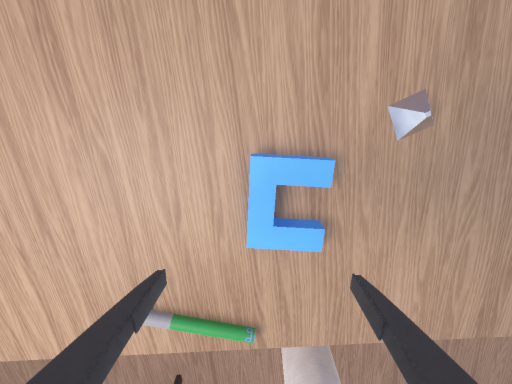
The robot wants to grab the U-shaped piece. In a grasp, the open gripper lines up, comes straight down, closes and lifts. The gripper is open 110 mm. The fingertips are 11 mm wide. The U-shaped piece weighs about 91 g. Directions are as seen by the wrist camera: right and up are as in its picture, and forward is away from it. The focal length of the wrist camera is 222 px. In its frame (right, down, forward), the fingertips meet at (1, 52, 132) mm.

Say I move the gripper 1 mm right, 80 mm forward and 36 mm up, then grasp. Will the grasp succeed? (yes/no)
yes

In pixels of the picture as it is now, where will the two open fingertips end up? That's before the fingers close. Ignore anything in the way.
(201, 207) and (316, 209)
